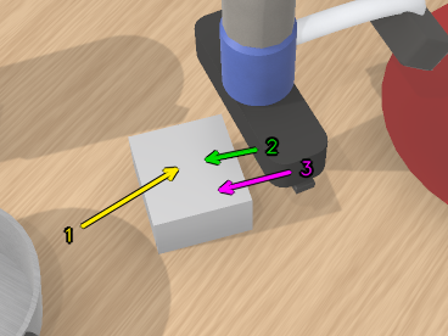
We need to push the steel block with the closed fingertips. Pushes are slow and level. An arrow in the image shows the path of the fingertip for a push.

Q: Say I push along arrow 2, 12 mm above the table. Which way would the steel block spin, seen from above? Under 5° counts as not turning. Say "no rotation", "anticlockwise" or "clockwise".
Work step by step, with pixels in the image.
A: The push goes from (255, 149) to (207, 159).
In the image, it goes mostly left.
The center of mass is at (190, 183). Projected to the push's height, it's at (191, 188).
The push's line passes above the center of mass.
Pushing left, above the center of mass, turns it counterclockwise.
Answer: anticlockwise
